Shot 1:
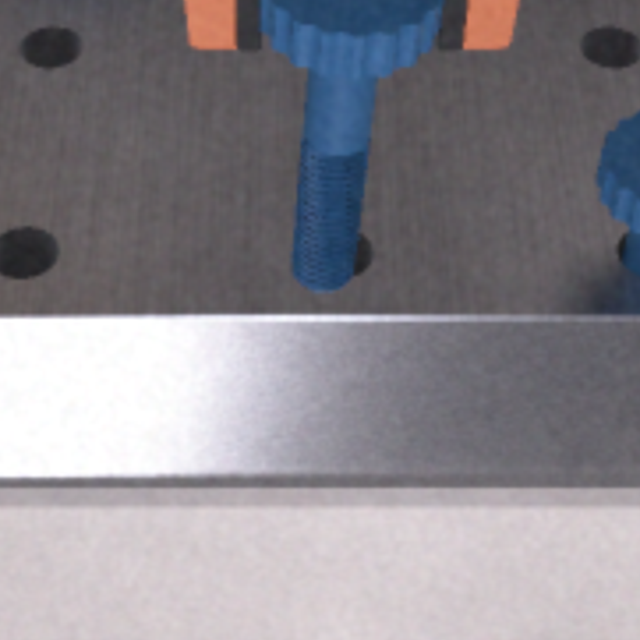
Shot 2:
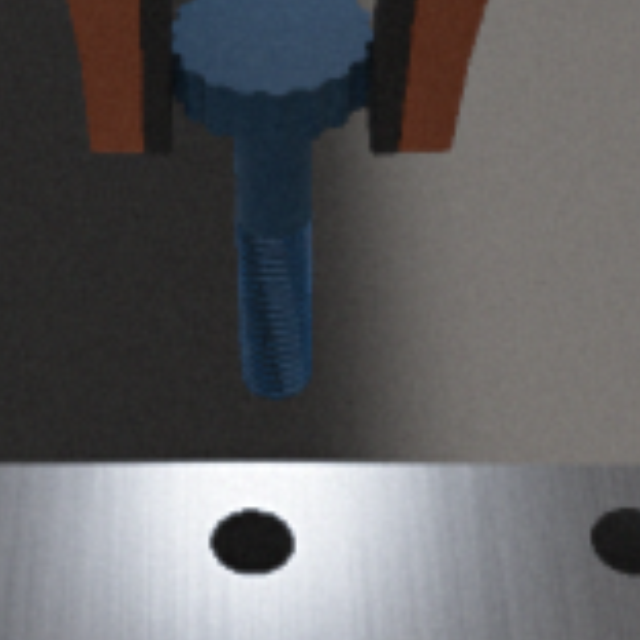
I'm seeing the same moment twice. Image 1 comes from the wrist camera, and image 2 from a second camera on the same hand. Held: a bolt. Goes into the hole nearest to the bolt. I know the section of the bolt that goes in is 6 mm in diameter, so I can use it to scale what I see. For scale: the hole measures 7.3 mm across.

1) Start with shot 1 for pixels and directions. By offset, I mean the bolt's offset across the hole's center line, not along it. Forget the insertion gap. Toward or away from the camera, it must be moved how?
Away from the camera

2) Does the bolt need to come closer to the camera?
No.

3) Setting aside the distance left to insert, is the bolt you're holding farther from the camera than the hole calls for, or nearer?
Nearer

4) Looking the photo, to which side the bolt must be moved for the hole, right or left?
Right

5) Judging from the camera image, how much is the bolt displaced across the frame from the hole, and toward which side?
1.5 mm toward the left

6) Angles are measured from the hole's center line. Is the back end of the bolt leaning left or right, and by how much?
Right, 3°

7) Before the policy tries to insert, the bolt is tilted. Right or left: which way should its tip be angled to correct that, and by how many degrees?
Right, 3 degrees
